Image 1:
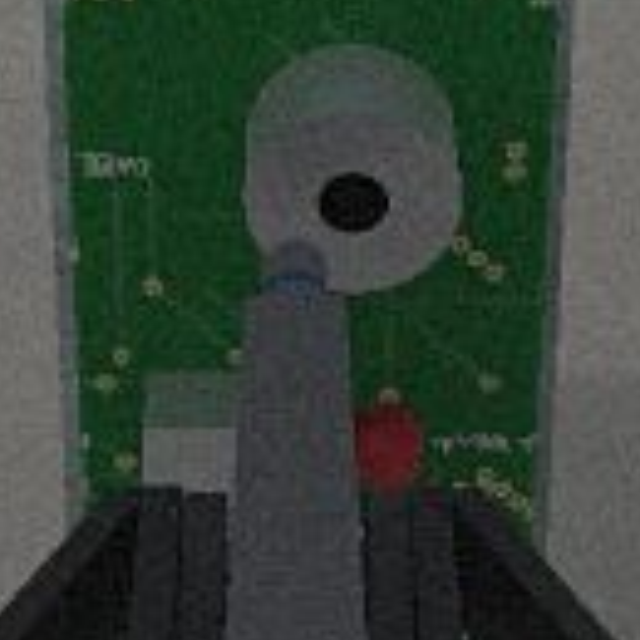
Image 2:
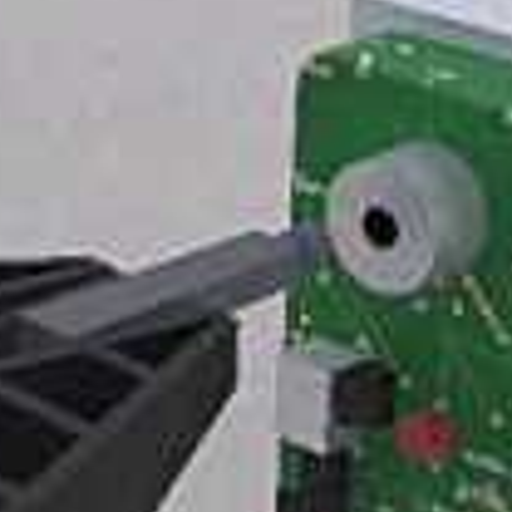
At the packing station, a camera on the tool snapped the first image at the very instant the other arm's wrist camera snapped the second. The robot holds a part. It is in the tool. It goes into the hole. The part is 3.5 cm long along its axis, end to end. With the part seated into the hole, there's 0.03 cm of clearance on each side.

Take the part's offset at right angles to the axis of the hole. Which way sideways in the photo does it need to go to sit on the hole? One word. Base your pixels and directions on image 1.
right

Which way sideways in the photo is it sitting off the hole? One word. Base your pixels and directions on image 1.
left

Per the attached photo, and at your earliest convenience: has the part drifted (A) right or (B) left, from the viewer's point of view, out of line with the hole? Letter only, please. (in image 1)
B

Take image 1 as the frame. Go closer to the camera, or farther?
Closer.

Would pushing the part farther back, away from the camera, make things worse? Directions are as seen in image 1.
Yes
